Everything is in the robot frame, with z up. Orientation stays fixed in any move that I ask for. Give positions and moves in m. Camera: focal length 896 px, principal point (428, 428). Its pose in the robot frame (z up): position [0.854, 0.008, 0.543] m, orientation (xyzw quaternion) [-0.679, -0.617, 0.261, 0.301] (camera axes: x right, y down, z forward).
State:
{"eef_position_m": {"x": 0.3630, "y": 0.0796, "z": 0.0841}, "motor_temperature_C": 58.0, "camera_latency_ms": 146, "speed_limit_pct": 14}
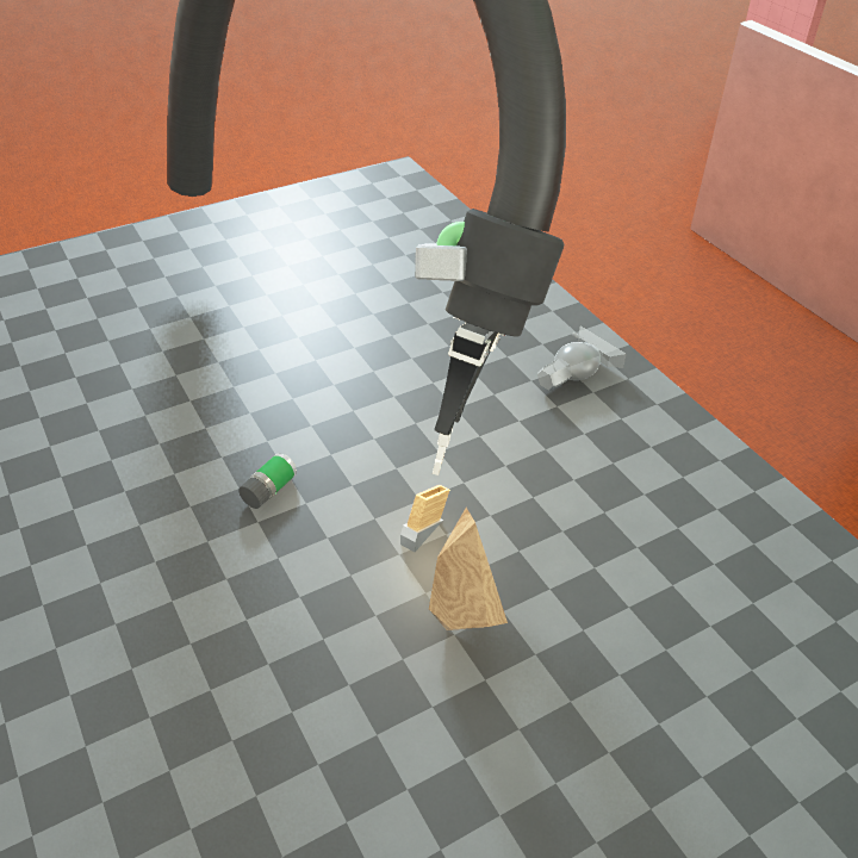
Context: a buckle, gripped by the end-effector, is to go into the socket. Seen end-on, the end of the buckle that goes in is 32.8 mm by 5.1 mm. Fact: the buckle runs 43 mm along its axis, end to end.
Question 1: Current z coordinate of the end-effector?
0.0841
